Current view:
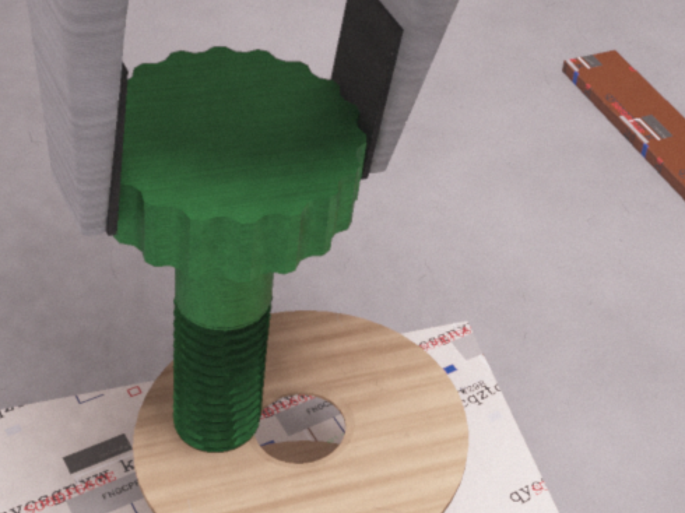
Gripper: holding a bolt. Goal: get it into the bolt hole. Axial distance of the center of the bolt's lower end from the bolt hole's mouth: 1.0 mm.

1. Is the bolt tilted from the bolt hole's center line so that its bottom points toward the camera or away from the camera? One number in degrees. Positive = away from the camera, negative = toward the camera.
4
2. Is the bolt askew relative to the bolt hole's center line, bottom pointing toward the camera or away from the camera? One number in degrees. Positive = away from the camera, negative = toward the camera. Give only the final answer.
4
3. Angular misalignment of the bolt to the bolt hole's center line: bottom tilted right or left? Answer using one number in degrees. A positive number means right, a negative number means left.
-3
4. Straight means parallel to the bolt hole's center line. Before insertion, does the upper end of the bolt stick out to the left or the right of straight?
right
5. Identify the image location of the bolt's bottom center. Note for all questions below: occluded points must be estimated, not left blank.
(217, 418)
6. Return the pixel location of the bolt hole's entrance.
(300, 423)
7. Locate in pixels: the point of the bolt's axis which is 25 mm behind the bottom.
(220, 348)
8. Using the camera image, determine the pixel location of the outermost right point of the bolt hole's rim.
(346, 421)
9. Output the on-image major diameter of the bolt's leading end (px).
82
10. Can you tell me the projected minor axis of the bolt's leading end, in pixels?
66
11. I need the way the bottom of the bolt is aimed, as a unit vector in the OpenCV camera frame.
[-0.18, 0.74, 0.65]
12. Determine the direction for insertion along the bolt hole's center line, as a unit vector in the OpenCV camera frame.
[-0.11, 0.78, 0.61]
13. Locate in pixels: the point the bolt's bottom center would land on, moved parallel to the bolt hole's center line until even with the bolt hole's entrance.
(217, 421)
